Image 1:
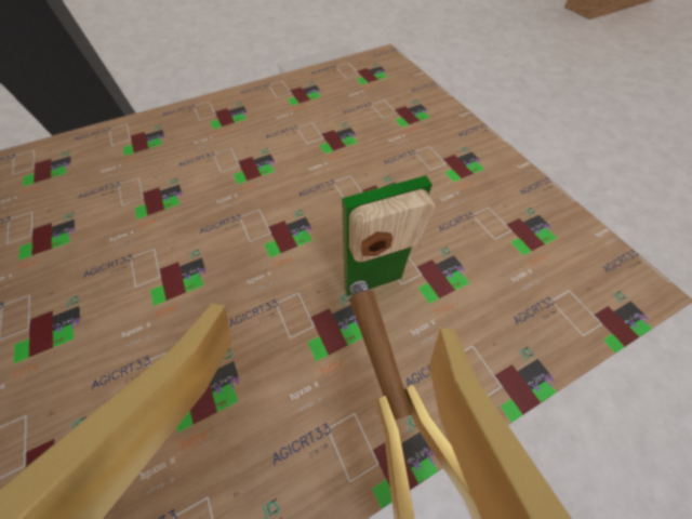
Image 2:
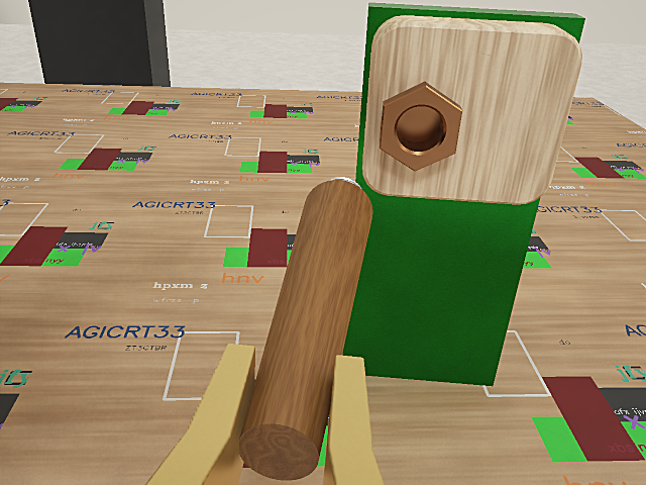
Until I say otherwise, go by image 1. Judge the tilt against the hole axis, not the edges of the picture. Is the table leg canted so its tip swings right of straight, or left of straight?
Right
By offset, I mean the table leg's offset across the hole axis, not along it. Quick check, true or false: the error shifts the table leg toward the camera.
False
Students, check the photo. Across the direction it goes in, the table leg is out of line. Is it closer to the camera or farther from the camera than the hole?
Farther
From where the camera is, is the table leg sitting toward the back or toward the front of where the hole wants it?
back
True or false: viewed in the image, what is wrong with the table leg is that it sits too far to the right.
False
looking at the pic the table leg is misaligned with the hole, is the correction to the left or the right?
to the right
